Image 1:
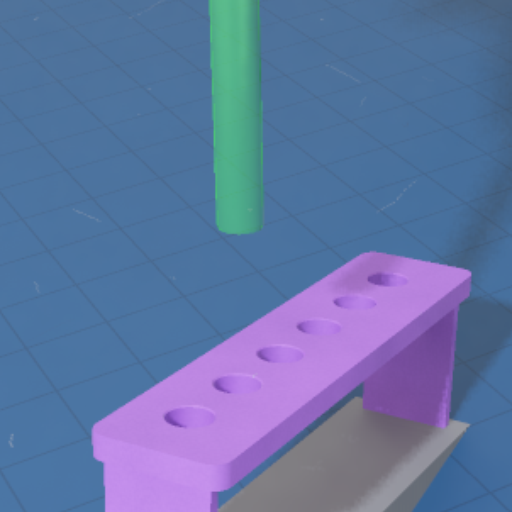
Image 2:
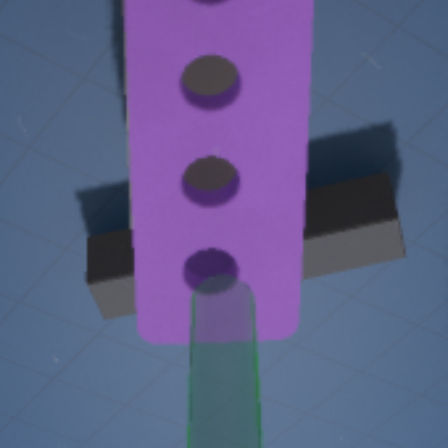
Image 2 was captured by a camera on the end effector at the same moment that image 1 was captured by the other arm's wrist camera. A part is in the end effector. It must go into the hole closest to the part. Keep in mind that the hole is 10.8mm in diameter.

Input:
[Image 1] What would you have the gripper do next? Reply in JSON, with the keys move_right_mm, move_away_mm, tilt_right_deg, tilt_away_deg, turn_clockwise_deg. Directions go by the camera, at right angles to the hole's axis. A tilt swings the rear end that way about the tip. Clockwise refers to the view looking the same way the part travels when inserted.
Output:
{"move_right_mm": 0.2, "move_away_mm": 0.3, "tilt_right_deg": 3, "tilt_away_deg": -2, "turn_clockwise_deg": 0}
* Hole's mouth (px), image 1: (237, 383)
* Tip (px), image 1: (240, 228)
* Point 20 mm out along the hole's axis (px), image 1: (239, 299)
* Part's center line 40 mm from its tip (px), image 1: (235, 39)
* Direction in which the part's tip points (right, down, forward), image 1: [0.02, 0.93, 0.37]
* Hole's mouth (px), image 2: (210, 182)
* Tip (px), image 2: (222, 298)
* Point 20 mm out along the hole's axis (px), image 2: (216, 240)
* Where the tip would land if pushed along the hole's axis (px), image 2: (210, 183)
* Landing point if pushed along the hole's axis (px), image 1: (236, 383)
